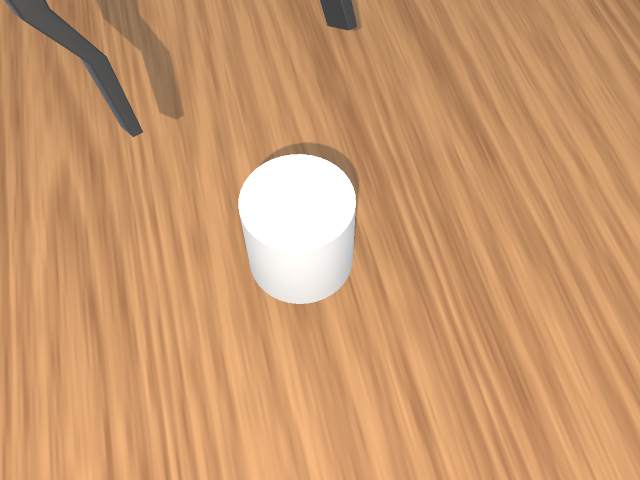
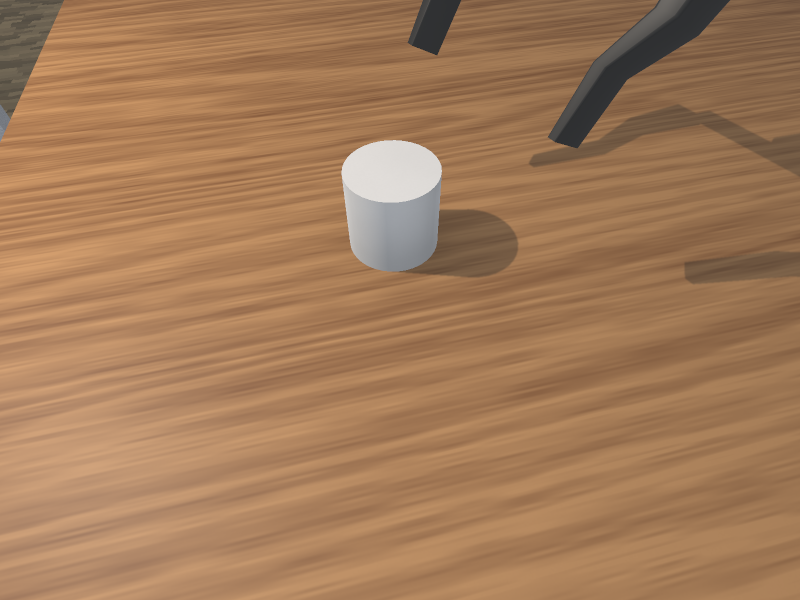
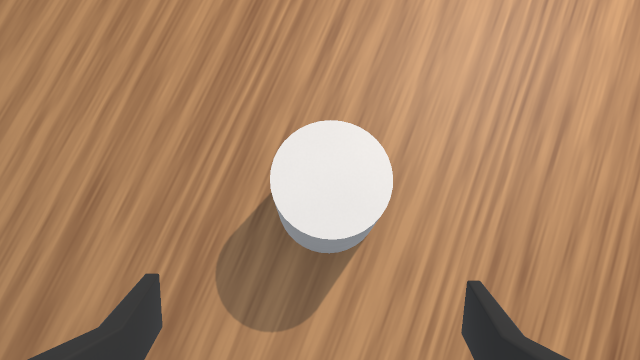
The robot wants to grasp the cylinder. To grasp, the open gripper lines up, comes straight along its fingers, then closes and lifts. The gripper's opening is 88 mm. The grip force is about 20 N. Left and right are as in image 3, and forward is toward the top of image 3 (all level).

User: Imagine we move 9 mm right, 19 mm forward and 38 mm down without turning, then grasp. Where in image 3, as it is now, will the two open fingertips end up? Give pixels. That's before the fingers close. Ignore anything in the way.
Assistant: [217, 250] and [454, 255]

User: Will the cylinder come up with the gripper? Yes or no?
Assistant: No
